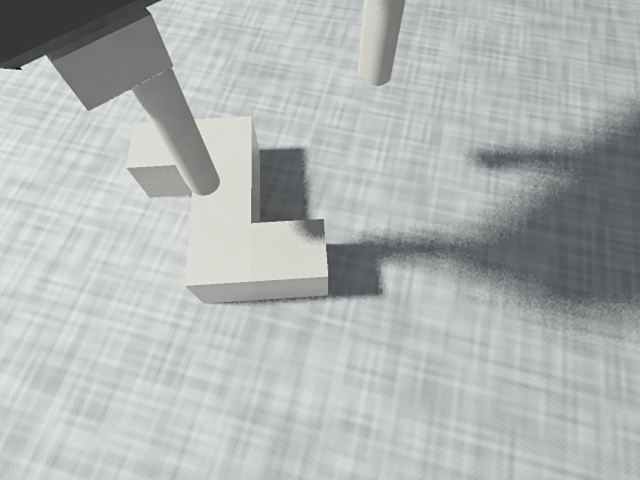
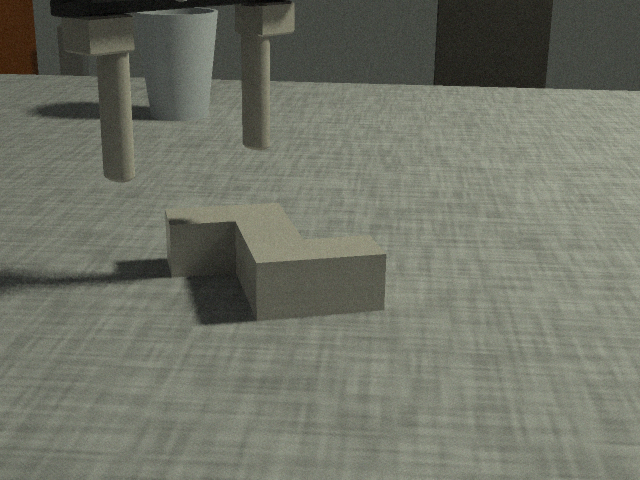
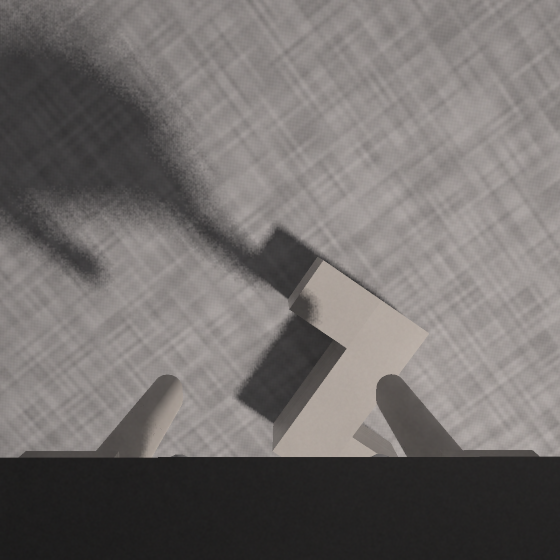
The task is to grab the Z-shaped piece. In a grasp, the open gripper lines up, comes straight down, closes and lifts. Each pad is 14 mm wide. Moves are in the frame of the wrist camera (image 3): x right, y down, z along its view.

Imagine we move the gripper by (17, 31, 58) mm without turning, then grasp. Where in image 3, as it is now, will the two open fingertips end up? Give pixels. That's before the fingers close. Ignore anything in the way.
(246, 420) and (381, 420)

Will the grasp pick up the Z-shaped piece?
Yes.

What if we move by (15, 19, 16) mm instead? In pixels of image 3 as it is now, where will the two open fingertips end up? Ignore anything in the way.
(231, 427) and (403, 427)

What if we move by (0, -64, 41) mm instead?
(205, 227) and (353, 226)

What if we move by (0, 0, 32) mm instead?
(201, 371) and (357, 371)
